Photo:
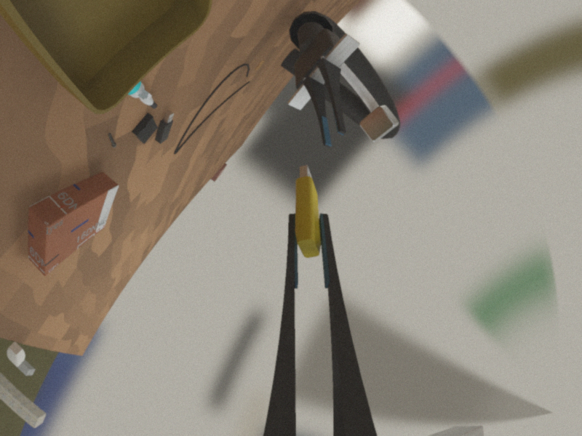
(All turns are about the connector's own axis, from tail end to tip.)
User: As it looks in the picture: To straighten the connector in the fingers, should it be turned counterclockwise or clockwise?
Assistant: Clockwise

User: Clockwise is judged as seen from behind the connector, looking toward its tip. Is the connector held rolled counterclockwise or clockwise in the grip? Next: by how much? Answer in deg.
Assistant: Counterclockwise, 18°
